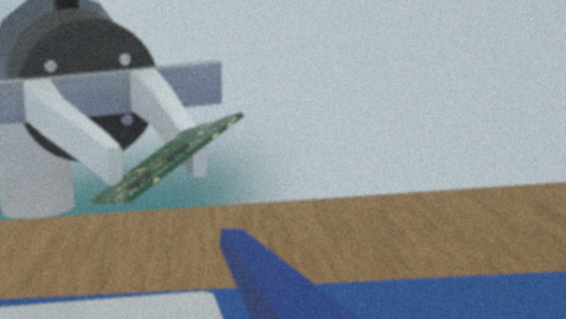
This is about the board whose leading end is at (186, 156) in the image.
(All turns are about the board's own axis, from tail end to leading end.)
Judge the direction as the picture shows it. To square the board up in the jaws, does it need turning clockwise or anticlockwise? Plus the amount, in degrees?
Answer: Clockwise, 31 deg

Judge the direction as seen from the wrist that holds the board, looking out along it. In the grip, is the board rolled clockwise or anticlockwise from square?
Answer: Clockwise

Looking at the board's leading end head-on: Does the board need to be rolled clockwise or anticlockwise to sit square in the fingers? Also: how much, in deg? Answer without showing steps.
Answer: Clockwise, 31 deg
